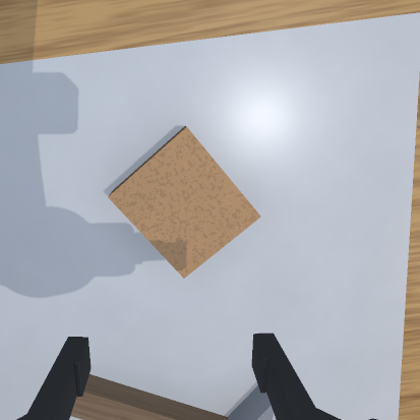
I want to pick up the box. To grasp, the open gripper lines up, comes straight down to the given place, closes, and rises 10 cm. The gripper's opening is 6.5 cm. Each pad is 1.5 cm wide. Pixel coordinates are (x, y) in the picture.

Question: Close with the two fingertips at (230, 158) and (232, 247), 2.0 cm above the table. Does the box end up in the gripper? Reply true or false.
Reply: false
